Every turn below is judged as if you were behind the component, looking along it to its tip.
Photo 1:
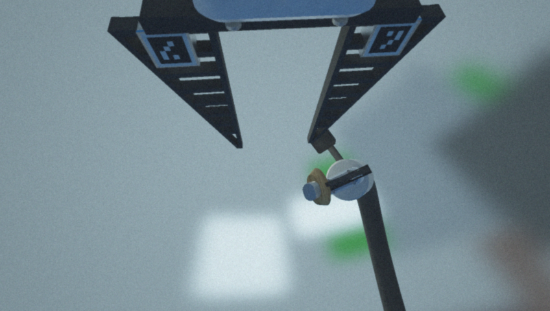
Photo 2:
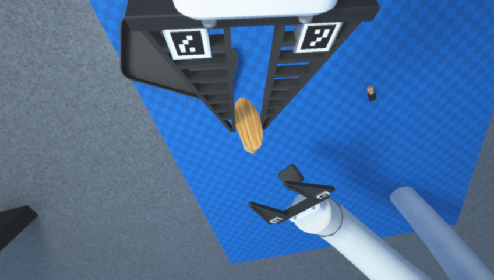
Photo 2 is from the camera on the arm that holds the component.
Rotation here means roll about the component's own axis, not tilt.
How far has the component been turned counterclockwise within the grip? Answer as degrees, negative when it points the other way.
+8.9
